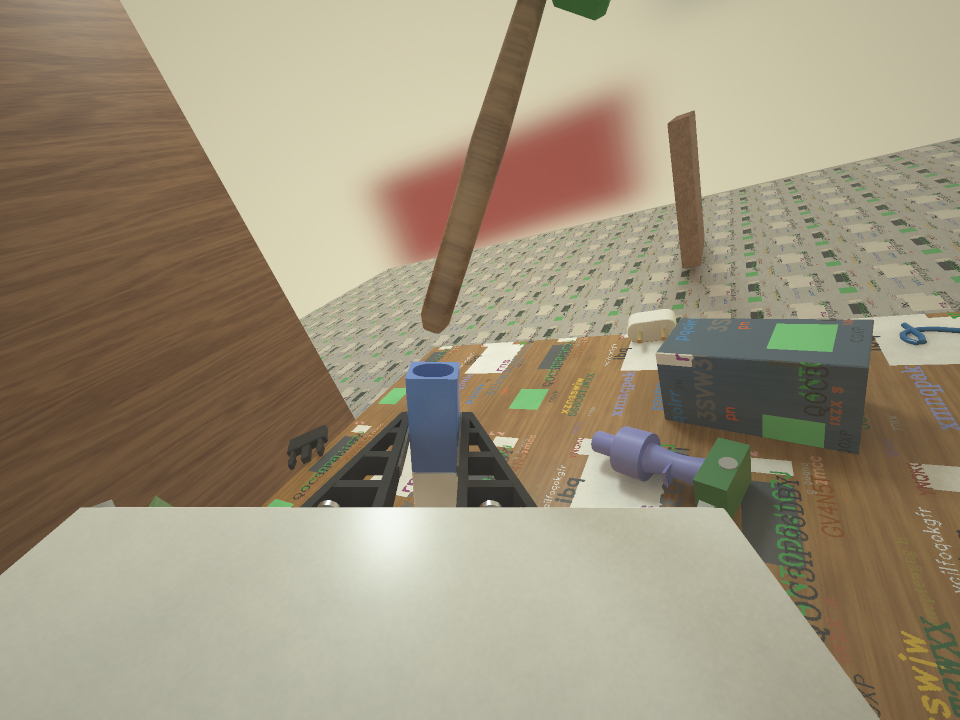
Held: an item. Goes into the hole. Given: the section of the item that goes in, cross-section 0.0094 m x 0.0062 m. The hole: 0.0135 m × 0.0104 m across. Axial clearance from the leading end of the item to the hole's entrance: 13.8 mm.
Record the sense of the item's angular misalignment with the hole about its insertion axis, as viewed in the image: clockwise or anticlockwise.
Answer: clockwise
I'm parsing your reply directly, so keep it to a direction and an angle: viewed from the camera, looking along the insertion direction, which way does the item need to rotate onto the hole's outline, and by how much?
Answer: counterclockwise 10°
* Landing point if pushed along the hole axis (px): (433, 370)
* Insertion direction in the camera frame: [-0.01, 0.92, 0.40]
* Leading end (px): (431, 329)
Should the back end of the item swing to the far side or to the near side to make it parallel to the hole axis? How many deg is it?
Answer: 3° to the far side
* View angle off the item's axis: 69°
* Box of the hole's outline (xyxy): [412, 363, 453, 377]
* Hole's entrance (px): (433, 370)
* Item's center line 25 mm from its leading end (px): (455, 251)
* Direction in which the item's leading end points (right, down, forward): [-0.32, 0.87, 0.39]
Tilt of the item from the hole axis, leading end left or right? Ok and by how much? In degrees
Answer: 18° left
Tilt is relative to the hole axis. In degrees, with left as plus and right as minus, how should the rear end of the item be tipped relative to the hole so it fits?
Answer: +18°
